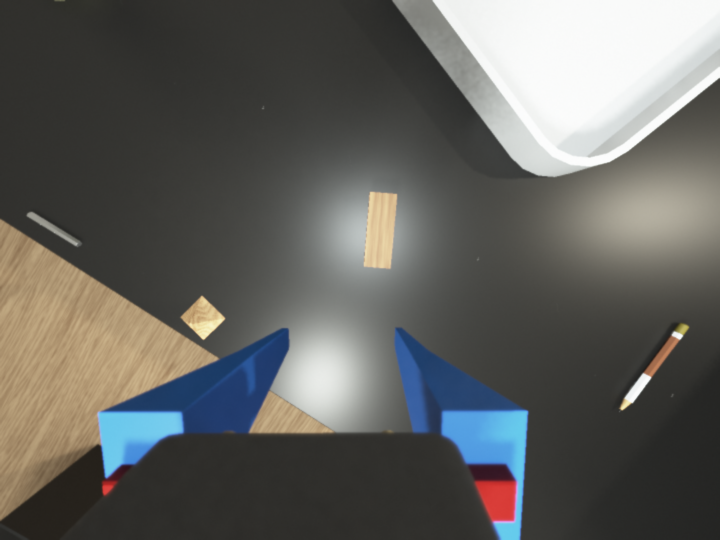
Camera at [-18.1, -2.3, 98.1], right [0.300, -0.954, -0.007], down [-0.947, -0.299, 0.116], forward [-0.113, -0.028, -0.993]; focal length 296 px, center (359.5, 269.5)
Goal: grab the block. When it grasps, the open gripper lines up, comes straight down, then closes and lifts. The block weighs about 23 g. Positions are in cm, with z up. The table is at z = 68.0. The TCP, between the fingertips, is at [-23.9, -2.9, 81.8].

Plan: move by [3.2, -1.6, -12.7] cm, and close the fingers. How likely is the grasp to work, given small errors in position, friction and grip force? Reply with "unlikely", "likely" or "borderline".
borderline
